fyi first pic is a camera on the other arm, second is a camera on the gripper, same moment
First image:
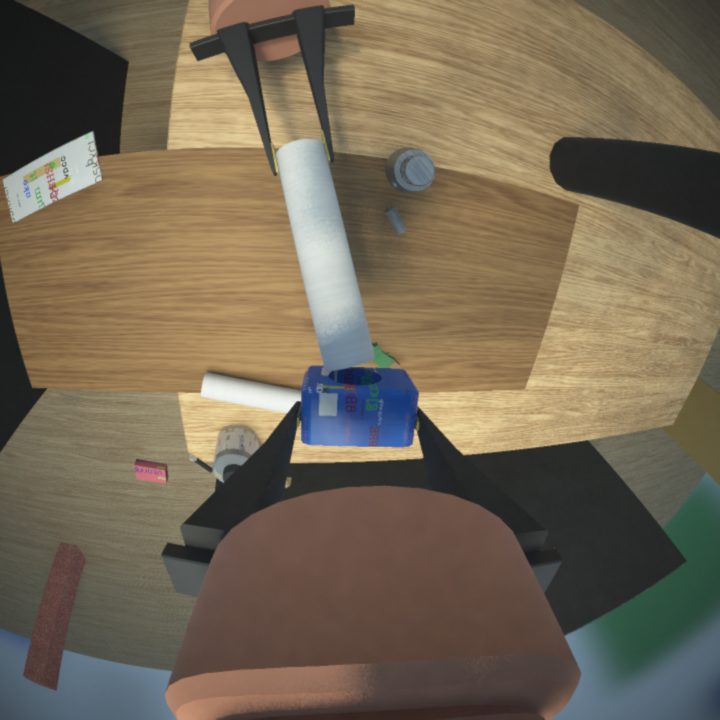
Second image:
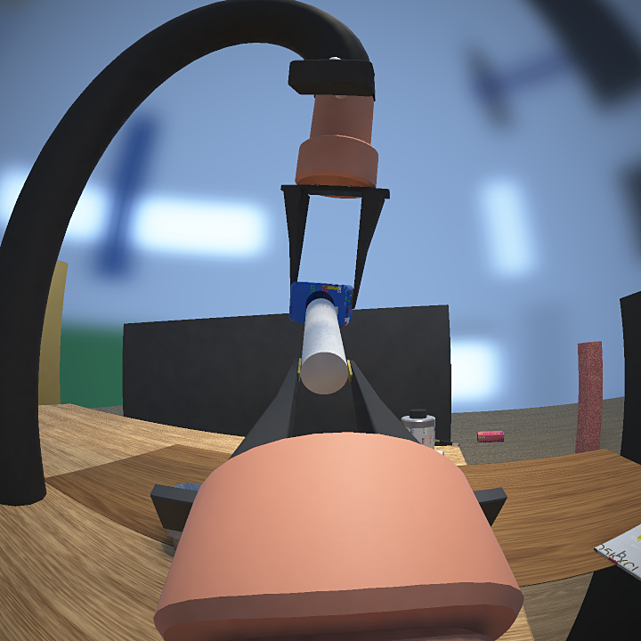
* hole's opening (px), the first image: [355, 376]
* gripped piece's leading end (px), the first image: [350, 364]
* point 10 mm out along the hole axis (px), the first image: [356, 358]
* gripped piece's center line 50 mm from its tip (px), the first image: [328, 274]
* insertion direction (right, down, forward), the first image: [-0.06, 0.96, 0.27]
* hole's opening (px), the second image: [319, 305]
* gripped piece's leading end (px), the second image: [320, 312]
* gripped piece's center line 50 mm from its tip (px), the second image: [321, 330]
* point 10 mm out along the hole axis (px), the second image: [317, 306]
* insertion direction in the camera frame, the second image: [0.25, -0.11, 0.96]
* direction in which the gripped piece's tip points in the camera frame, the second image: [-0.02, -0.31, 0.95]
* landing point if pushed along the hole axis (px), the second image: [322, 312]
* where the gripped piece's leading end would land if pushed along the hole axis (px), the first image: [349, 372]
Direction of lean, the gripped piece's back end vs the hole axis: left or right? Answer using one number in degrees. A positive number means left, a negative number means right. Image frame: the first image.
17
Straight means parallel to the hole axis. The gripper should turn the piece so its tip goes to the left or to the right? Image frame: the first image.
So the tip goes to the left.
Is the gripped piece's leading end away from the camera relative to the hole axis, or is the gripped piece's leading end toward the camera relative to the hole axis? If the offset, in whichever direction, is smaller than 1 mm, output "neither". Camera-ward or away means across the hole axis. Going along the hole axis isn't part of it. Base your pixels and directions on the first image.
away
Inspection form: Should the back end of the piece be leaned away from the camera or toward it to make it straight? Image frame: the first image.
The back end should be leaned 10° toward the camera.
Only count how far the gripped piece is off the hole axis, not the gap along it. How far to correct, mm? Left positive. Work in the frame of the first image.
-3 mm
